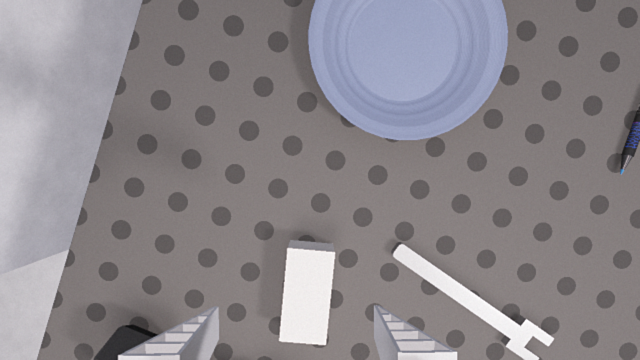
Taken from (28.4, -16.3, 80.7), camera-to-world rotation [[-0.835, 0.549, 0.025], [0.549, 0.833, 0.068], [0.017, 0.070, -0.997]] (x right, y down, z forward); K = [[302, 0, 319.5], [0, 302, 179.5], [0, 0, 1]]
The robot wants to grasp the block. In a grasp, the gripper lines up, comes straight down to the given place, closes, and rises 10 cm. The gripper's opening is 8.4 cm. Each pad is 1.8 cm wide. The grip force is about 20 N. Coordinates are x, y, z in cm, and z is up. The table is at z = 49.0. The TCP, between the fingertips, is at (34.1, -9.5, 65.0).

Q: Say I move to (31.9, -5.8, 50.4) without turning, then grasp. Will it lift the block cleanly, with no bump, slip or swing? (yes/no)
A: no
